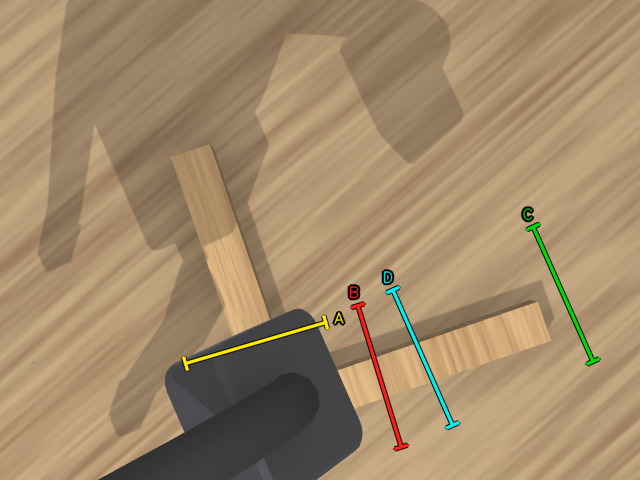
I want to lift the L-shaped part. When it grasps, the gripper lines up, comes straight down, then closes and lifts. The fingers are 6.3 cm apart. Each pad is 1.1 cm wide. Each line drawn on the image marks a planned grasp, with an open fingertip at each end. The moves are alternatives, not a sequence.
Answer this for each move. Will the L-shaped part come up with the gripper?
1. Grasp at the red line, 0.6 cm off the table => Yes.
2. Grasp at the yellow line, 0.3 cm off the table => Yes.
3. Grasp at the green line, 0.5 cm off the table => No.
